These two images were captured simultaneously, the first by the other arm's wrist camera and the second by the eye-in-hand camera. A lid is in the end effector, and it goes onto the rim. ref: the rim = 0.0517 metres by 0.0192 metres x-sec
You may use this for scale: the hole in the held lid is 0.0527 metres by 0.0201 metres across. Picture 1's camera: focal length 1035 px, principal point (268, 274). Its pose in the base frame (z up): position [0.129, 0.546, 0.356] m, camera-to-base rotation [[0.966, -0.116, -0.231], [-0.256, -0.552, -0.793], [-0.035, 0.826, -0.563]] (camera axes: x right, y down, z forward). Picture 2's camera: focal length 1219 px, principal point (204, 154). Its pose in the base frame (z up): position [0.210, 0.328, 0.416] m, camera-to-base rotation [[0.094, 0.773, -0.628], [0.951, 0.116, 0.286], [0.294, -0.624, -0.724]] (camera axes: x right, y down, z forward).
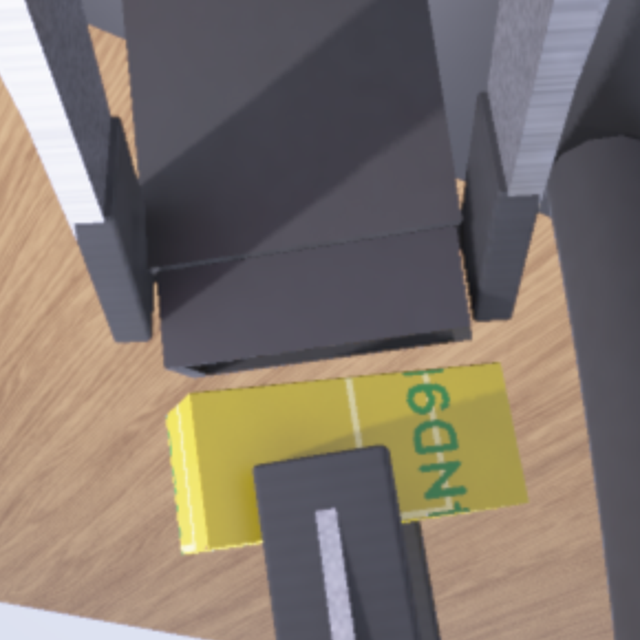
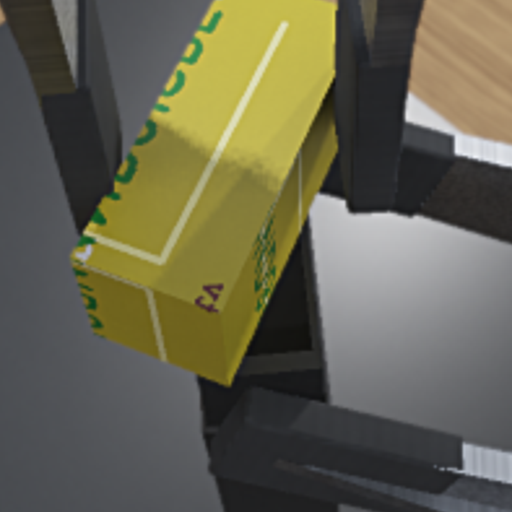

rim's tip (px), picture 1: (322, 354)
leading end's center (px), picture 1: (330, 388)
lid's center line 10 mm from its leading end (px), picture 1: (339, 445)
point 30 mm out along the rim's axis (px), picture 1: (344, 530)
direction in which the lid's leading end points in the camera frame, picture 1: [-0.14, -0.96, 0.26]
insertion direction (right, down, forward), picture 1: [-0.11, -0.97, 0.21]
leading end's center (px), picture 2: (232, 214)
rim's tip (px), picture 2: (247, 230)
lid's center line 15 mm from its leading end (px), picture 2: (228, 162)
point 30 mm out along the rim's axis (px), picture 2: (230, 119)
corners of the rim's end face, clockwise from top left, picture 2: (183, 112), (291, 101), (322, 368), (196, 379)
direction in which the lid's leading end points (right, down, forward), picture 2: [0.06, 0.56, 0.83]
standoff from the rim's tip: 6 mm
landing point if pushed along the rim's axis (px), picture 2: (236, 234)
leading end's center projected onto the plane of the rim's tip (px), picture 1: (326, 354)

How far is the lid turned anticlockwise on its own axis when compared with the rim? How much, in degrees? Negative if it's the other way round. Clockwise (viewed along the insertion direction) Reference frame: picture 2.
-26.8

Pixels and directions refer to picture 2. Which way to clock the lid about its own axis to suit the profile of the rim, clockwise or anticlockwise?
anticlockwise

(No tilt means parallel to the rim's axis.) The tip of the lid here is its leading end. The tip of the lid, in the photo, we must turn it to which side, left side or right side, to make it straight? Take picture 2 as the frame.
right

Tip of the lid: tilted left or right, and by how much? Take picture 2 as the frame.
Left by 2.5°

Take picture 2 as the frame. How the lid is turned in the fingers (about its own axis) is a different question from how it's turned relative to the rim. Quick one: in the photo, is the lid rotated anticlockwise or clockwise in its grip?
It's rotated clockwise in its grip.

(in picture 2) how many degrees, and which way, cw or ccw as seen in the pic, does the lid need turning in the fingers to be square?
27.2° ccw

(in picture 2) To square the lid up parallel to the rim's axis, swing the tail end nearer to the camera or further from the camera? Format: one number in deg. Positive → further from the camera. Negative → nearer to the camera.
2.4
